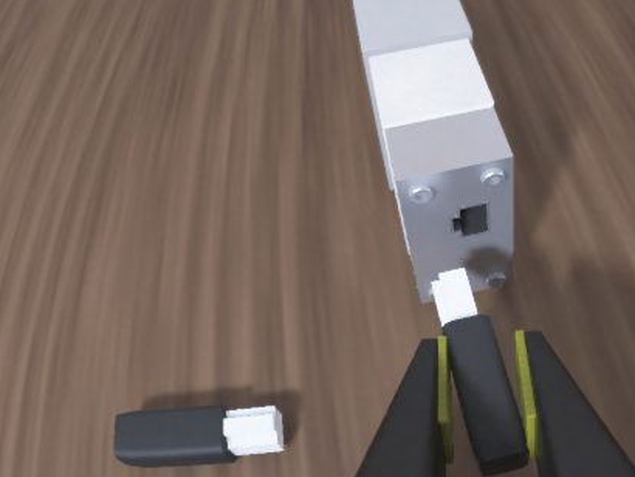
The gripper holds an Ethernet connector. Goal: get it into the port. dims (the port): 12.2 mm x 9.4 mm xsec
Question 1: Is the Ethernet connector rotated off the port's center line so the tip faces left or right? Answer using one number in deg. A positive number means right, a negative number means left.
0
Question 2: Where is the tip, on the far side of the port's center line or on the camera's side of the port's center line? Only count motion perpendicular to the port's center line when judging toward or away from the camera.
Far side
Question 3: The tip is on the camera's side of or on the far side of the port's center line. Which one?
Far side
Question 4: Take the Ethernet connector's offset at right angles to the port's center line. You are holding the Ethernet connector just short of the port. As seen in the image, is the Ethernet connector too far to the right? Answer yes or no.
No
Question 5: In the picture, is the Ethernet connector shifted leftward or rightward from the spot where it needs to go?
It's shifted leftward.
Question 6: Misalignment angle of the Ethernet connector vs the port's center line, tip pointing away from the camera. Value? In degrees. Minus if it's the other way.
0
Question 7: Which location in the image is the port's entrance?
(474, 220)
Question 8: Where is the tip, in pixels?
(453, 281)
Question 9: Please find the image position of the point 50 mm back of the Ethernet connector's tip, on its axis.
(504, 463)
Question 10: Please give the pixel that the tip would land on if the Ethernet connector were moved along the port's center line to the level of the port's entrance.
(440, 237)
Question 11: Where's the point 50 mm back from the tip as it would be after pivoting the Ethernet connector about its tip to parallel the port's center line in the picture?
(505, 463)
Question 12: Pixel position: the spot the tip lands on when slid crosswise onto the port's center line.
(488, 265)
